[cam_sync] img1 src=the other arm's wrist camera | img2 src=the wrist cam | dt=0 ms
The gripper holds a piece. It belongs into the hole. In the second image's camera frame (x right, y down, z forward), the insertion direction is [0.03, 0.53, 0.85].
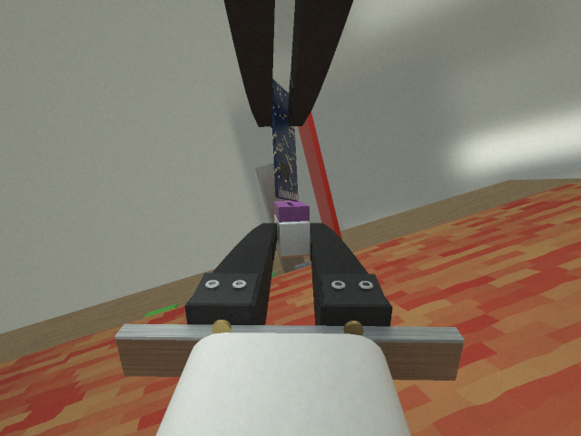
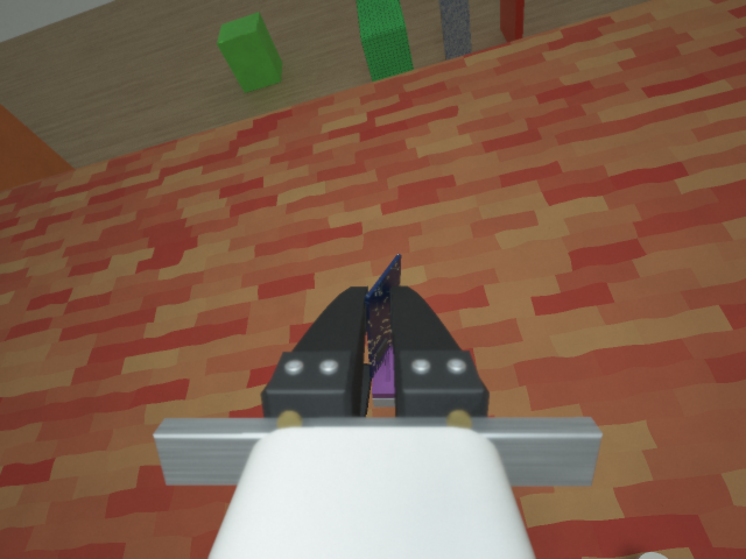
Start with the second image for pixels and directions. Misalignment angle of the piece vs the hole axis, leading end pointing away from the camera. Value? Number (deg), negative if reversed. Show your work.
If it were straight, the piece would be seen about 21° from end-on
It's seen about 31° from end-on
Its rear end leans 31 - 21 = 10° away from the camera, so its leading end points towards the camera
So: -10

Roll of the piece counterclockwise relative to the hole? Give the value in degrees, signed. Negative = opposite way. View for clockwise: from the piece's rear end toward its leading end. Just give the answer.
-29

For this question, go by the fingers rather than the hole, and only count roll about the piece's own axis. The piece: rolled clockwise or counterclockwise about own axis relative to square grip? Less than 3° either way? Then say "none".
Clockwise

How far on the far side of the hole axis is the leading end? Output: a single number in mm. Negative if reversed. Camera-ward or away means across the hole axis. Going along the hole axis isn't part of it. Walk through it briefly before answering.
The second image: leading end at x=384, y=357, hole at x=387, y=354
The first image: leading end at x=287, y=199, hole at x=289, y=203
Let g be the gap along the axis, d the offset away from the second image's camera, and s the offset to the right in the second image
s ≈ -1.2 mm
In the second image it looks -1.1 mm out along the axis: 0.37 g + 0.93 d + 0.01 s = -1.1
In the first image it looks 2.0 mm out along the axis: 1.0 g + 0.08 d + 0.01 s = 2.0
Solving: g = 2.2 mm, d = -2.0 mm
So: -2.0
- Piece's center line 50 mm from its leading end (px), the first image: x=283, y=104
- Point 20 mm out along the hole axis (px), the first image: x=288, y=164
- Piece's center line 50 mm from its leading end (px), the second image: x=383, y=288
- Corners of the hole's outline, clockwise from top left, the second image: x=384, y=330, x=389, y=330, x=389, y=380, x=385, y=380
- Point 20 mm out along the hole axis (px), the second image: x=386, y=337
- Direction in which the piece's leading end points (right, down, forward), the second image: [0.03, 0.67, 0.74]
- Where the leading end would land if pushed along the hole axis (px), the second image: x=384, y=358
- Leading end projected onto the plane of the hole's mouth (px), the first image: x=287, y=203
